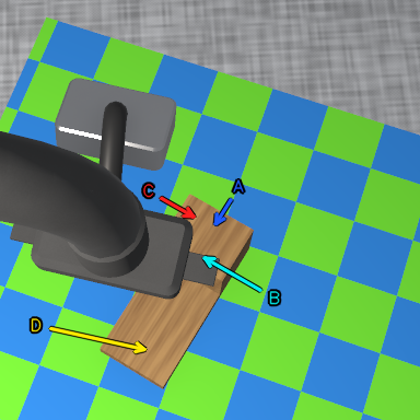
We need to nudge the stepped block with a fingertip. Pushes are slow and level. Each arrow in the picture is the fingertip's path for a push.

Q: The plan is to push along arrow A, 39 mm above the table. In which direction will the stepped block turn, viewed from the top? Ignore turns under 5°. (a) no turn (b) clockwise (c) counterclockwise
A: a
